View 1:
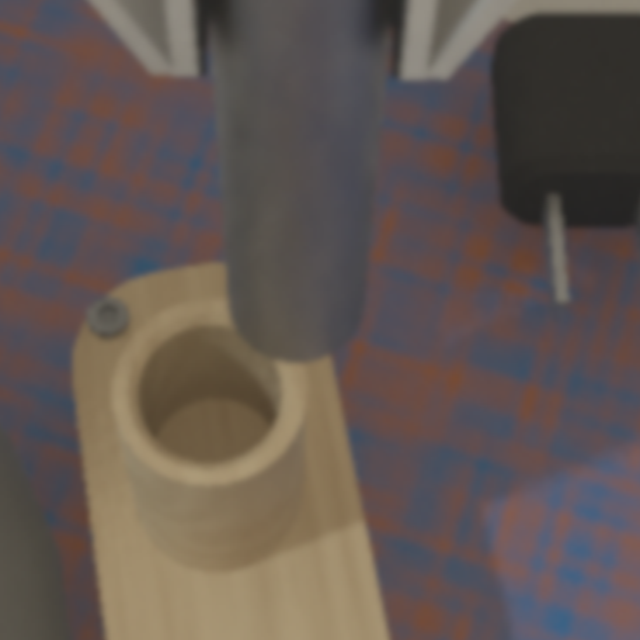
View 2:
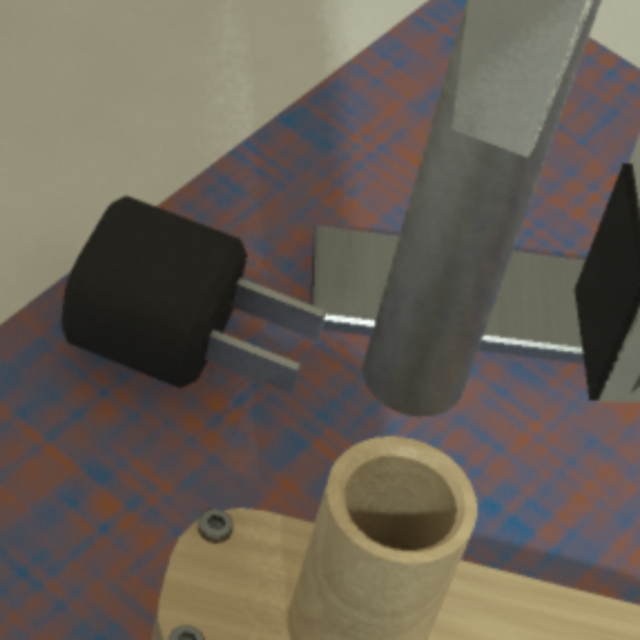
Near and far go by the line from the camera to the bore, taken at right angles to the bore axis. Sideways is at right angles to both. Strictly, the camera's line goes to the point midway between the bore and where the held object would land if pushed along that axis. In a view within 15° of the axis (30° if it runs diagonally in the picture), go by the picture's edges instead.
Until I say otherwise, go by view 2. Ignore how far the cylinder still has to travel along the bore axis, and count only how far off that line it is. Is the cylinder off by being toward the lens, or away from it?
Away from the lens, 9 mm.
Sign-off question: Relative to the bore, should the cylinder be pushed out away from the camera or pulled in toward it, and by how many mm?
In toward the camera, 9 mm
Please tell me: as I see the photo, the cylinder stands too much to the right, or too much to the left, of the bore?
Too much to the left
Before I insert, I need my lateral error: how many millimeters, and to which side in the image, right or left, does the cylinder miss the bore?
4 mm, left
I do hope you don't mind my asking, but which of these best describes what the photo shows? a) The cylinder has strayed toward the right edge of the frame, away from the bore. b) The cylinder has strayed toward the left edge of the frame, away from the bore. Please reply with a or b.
b
